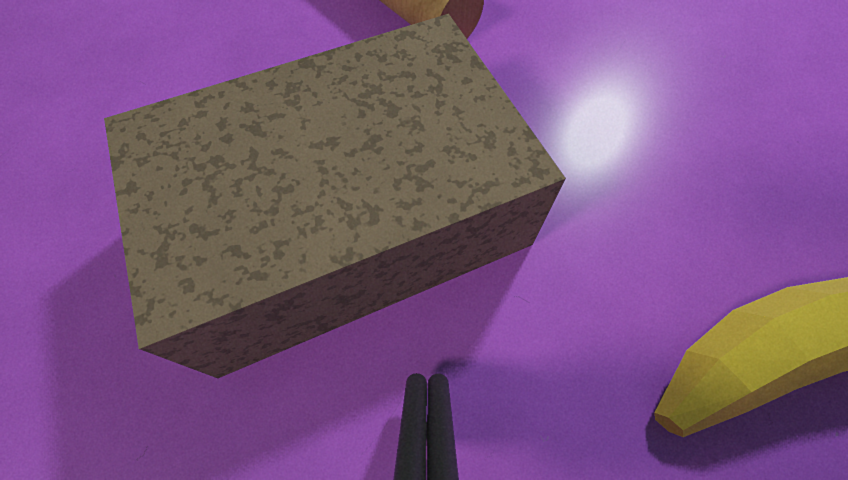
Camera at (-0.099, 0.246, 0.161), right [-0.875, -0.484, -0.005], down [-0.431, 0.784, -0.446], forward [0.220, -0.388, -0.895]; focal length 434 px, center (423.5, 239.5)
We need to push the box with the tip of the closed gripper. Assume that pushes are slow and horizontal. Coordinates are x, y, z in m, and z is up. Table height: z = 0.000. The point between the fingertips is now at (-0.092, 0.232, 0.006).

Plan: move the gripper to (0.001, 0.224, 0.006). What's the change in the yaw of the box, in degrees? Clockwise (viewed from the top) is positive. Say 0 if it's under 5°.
32

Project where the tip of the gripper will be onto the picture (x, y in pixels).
(227, 262)

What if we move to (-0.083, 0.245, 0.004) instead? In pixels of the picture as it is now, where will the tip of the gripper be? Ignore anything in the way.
(385, 428)
